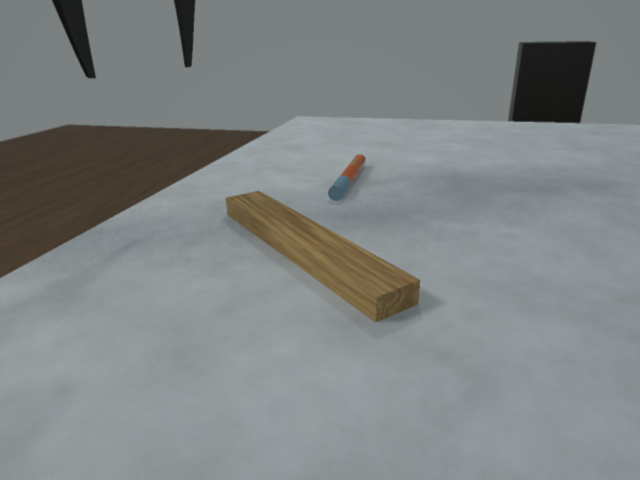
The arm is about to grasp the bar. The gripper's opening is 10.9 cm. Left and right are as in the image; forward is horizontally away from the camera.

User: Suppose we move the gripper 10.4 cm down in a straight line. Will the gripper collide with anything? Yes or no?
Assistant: No
